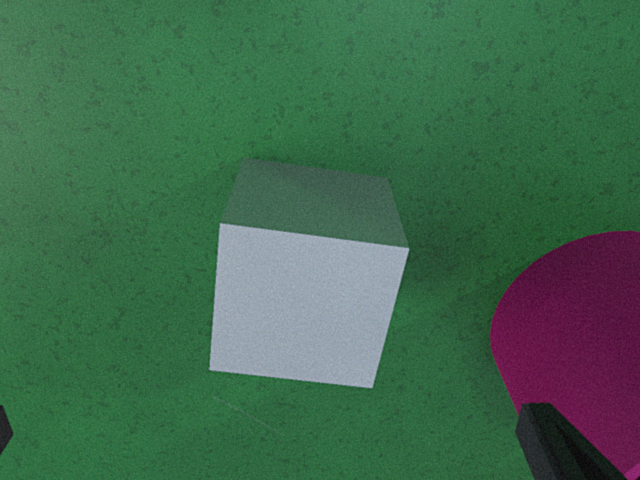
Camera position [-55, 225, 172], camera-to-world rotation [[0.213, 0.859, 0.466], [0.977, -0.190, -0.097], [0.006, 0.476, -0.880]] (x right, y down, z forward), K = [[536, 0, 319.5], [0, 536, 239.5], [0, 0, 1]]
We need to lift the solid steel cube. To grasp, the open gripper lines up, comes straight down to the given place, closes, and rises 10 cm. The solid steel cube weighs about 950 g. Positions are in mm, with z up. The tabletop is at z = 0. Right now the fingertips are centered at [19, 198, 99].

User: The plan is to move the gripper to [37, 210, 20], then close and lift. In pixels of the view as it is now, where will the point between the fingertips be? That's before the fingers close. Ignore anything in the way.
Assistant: [332, 269]

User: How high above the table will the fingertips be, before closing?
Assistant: 20 mm

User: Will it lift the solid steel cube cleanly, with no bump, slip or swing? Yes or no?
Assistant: Yes
